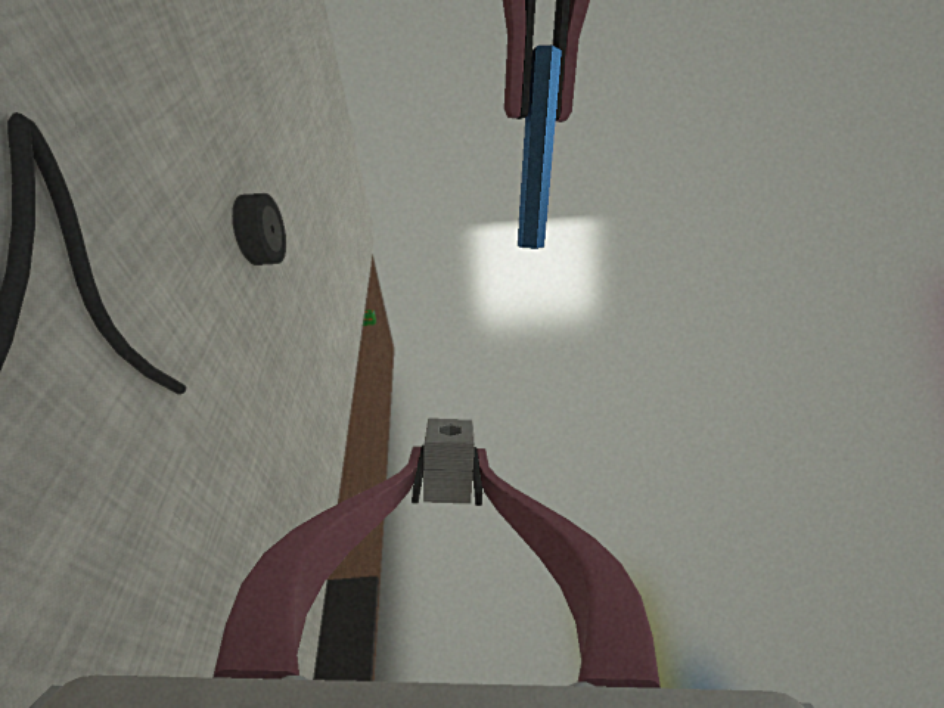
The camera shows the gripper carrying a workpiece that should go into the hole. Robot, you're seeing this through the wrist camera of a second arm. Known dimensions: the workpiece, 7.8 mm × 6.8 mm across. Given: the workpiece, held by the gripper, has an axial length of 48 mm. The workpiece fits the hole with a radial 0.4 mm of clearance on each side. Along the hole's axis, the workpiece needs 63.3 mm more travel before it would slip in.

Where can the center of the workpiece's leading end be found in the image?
(530, 248)
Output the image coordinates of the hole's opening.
(450, 429)
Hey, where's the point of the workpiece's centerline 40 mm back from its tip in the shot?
(542, 85)
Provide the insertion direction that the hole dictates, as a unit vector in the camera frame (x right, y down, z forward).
[-0.05, 0.96, 0.29]
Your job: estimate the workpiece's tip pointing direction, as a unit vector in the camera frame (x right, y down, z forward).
[-0.03, 0.95, 0.32]
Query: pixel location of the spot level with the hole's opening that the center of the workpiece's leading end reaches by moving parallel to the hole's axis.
(512, 447)
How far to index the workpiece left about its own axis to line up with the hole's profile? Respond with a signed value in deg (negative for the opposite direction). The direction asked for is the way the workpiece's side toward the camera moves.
15
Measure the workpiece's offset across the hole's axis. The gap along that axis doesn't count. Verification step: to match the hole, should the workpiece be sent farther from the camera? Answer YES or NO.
YES
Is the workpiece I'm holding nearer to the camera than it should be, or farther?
It's nearer than it should be.
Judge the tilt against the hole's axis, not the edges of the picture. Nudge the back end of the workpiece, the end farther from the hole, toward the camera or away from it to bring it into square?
Away from it
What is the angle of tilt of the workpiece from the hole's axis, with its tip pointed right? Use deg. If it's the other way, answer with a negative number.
1
